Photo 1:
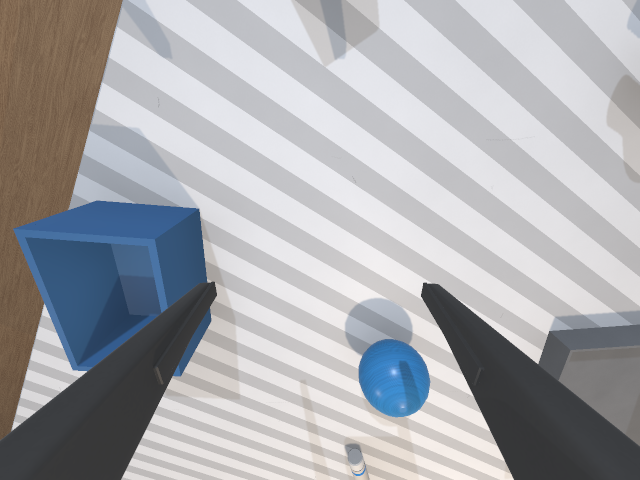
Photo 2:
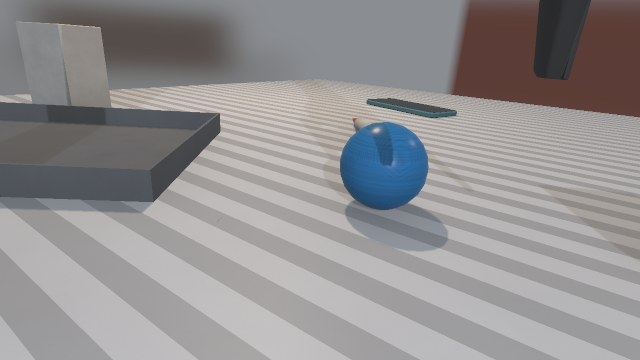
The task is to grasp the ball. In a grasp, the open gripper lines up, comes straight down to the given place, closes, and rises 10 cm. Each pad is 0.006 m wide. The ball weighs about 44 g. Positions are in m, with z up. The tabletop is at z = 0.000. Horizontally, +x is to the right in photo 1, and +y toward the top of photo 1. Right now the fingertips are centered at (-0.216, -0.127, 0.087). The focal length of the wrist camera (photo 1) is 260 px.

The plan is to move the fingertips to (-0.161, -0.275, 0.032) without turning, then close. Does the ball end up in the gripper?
No.

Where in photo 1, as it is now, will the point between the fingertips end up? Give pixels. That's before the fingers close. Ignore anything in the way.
(389, 407)
